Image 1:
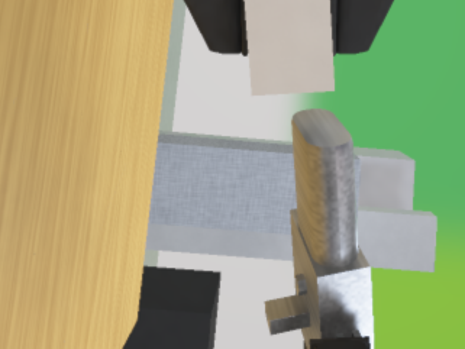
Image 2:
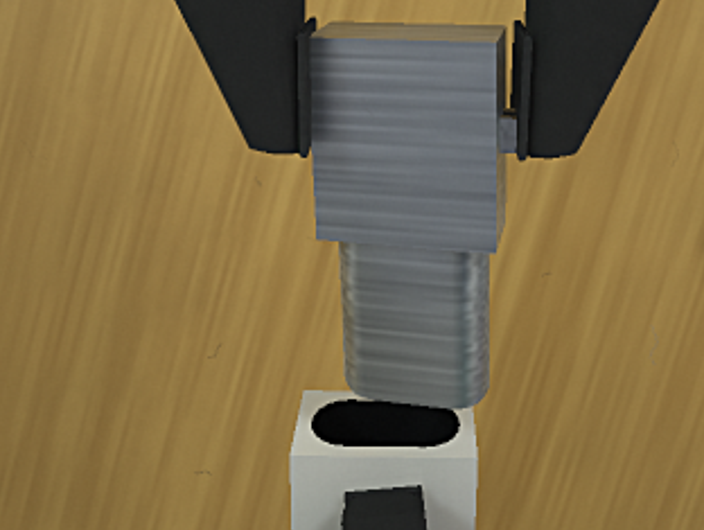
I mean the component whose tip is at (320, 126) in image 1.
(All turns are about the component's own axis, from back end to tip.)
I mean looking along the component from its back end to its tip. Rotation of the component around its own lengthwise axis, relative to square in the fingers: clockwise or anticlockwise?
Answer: Clockwise
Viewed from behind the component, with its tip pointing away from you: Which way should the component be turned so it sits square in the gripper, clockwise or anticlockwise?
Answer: Anticlockwise
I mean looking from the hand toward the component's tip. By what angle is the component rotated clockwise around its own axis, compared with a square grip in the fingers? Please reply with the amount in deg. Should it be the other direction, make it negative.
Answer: +12
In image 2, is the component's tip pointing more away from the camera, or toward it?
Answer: Away
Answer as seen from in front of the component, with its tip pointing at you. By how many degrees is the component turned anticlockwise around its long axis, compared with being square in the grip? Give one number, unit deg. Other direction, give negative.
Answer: +12
